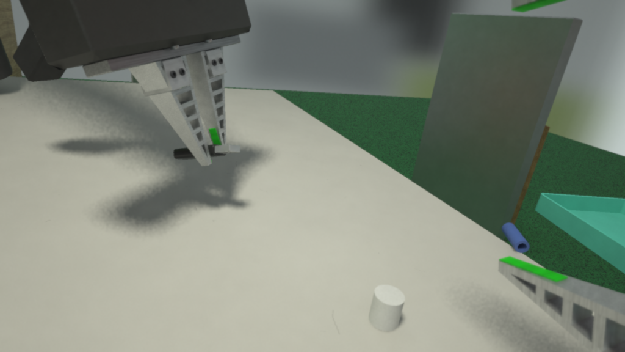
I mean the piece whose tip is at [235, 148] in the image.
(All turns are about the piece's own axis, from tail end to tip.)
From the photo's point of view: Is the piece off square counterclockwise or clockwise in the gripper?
clockwise
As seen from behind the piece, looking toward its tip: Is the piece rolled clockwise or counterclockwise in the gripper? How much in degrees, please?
counterclockwise, 25°
